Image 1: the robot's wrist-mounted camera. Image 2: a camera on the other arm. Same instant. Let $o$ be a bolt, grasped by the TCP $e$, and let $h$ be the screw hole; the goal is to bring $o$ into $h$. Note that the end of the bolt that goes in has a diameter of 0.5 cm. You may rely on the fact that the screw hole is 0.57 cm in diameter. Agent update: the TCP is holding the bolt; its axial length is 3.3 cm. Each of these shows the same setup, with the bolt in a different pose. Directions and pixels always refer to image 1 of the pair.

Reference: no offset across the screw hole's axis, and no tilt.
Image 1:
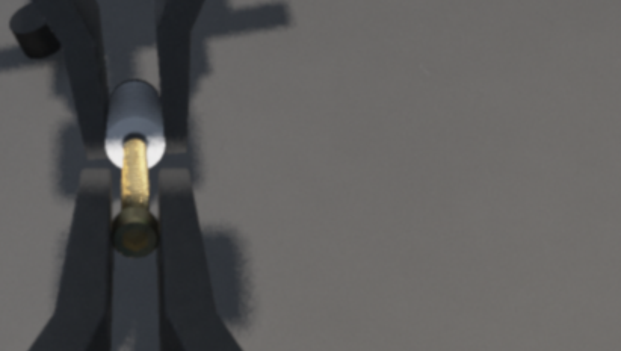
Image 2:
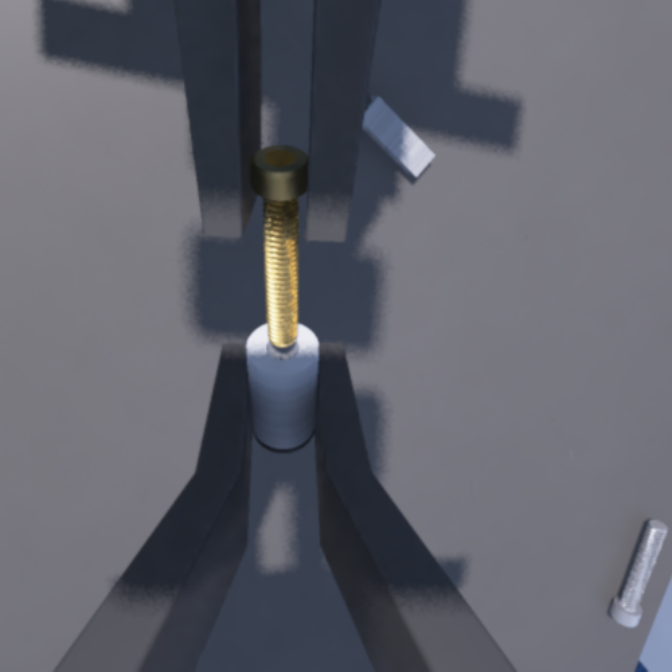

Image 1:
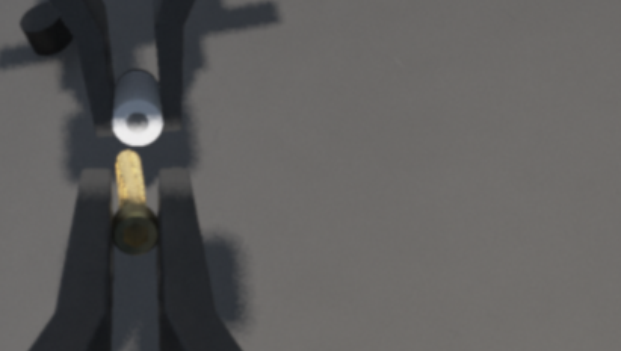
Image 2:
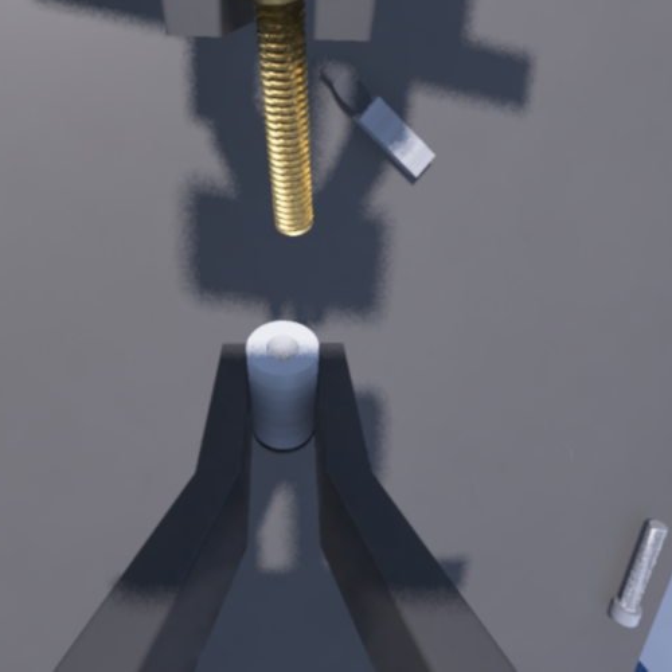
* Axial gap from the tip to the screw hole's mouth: 0.0286 m
